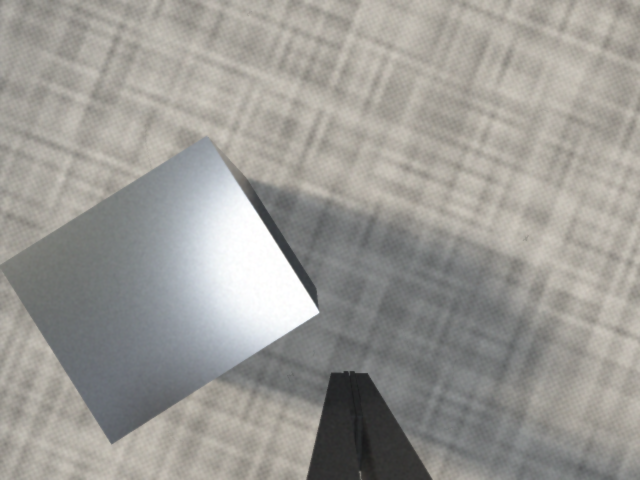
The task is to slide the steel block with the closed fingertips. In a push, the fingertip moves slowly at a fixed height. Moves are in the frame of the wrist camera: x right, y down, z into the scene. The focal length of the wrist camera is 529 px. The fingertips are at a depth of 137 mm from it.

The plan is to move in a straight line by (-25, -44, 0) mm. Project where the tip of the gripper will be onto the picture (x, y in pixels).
(251, 225)

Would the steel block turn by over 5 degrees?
Yes.

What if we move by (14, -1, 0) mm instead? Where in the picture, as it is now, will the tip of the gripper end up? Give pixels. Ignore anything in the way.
(403, 391)
